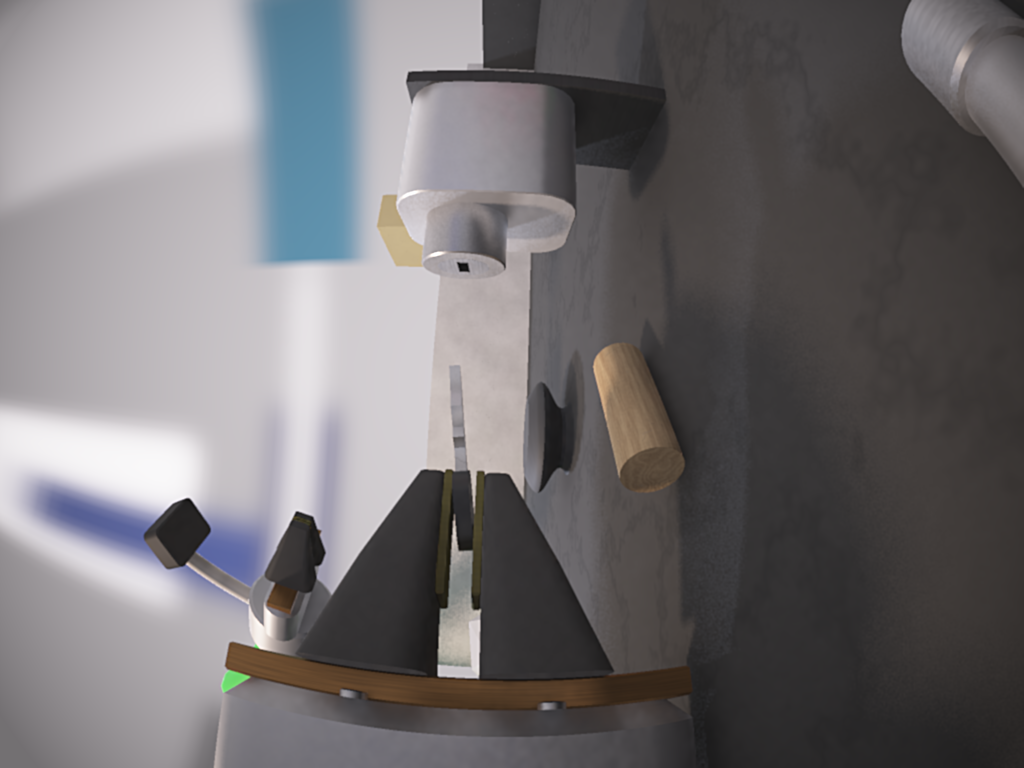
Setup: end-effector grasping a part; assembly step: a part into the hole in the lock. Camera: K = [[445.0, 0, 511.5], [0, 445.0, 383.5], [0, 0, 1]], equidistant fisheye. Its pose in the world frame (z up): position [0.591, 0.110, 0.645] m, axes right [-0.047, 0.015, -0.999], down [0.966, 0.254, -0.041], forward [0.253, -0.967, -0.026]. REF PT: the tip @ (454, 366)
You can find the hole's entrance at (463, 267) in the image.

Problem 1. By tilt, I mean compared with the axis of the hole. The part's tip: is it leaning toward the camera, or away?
away

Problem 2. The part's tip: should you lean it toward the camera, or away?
toward

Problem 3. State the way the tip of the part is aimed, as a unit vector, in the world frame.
[-0.90, -0.43, 0.12]

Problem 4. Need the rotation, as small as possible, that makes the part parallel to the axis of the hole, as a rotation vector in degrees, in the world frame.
[2, -6, -7]

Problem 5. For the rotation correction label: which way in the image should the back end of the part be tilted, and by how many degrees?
Left, 6°

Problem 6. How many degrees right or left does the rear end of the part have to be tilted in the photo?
6° left.

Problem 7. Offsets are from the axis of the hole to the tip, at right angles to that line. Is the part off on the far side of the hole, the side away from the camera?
No

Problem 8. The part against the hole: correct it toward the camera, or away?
away

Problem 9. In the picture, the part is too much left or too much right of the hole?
Too much left

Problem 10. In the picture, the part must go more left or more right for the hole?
More right

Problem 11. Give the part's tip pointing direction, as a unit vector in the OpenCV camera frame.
[-0.08, -0.98, 0.19]

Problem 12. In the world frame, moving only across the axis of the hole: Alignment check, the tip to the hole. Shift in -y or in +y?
-y

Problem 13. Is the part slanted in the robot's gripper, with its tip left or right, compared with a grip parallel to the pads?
left

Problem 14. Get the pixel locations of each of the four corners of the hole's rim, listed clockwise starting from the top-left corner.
(456, 262), (468, 262), (470, 272), (459, 271)

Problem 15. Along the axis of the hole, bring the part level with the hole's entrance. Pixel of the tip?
(461, 258)

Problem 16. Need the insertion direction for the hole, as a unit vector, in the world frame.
[-0.95, -0.32, 0.00]
